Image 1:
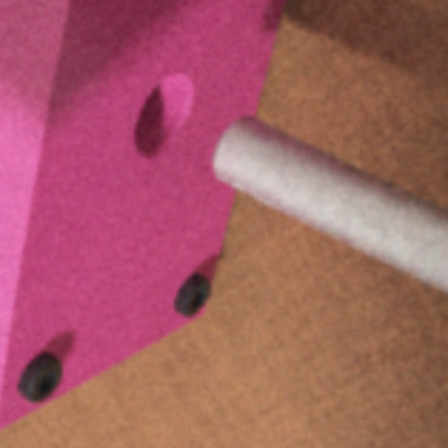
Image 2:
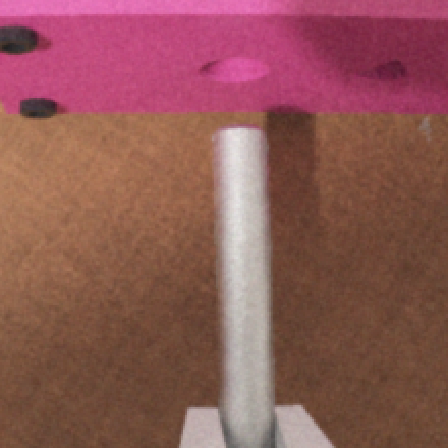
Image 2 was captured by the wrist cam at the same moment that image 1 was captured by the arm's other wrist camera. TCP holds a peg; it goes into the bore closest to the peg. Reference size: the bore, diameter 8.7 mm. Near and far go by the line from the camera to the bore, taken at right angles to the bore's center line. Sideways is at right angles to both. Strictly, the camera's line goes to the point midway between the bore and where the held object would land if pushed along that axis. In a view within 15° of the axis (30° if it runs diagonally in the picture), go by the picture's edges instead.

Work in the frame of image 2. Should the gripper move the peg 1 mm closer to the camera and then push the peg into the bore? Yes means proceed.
Yes. It's already straight, so go ahead.
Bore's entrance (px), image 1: (164, 116)
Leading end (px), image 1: (229, 143)
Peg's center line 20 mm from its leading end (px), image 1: (397, 227)
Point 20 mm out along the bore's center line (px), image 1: (323, 197)
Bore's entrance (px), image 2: (234, 70)
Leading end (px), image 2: (239, 129)
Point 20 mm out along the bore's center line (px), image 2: (239, 217)
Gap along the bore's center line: 8 mm
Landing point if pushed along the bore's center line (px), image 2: (236, 71)
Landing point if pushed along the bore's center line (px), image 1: (167, 112)

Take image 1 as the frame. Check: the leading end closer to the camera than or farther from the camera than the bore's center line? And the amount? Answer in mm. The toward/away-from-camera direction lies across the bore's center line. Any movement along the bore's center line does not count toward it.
0 mm

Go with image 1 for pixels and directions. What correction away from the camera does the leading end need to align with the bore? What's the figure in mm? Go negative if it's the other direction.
0
